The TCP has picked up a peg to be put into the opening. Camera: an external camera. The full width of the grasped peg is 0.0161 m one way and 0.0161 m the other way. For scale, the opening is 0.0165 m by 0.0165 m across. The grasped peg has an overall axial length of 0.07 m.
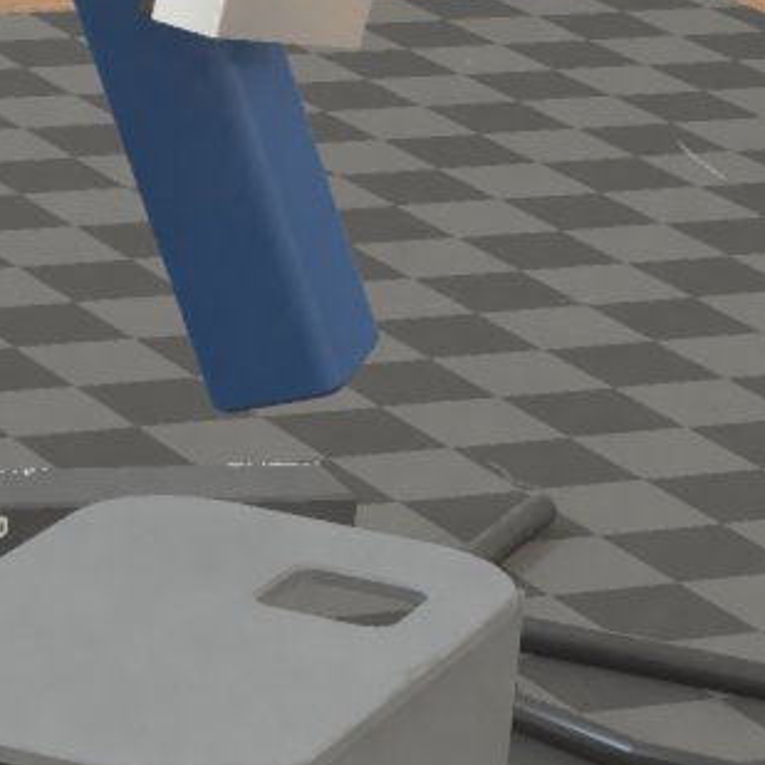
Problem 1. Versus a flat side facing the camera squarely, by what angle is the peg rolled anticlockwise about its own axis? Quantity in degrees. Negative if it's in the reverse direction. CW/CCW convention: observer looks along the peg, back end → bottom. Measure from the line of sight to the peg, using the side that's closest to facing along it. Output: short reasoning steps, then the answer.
Across its bottom, its midline runs from (240, 388) to (358, 367)
Square to the camera, that would run from (236, 399) to (361, 356)
So it's rolled about 26° clockwise
So: -26

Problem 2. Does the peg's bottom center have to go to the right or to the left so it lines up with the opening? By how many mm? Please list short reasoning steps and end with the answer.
Bottom at (298, 378), opening at (342, 594)
Gap along the axis ≈ 30.6 mm
Pushed straight in, it lands at (275, 642)
Its miss has a component of 62.5 px to the left
Scale that way ≈ 8.93 px/mm
Offset = 62.5 / 8.93 = 7.0 mm
So: Right, 7.0 mm

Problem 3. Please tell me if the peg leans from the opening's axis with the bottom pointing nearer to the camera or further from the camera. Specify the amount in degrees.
Further, 4°

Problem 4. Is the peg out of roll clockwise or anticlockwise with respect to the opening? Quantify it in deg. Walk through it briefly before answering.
Across its bottom, its midline runs from (240, 388) to (358, 367)
Matched to the opening, that would run from (240, 387) to (357, 368)
So it's rolled about 2° anticlockwise
So: Anticlockwise, 2°

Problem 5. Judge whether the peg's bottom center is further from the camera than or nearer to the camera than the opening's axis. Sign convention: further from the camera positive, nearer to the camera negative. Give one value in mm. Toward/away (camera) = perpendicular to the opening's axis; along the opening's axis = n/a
-18.5

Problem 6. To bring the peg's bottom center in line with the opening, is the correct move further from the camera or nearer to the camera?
Further

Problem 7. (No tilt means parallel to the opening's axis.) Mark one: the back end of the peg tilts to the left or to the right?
left

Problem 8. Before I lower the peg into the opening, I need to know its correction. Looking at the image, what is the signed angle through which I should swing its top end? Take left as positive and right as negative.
-22°

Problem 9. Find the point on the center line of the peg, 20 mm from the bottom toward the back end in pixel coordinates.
(242, 211)

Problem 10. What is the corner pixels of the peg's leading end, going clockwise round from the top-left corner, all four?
(262, 361), (379, 340), (336, 395), (217, 415)

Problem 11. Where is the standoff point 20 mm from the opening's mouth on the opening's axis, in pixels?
(358, 427)

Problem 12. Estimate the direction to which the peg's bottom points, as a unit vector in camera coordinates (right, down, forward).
[0.33, 0.89, 0.32]

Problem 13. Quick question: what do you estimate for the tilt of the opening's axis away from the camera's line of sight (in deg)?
71°

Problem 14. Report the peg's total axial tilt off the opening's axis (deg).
23°
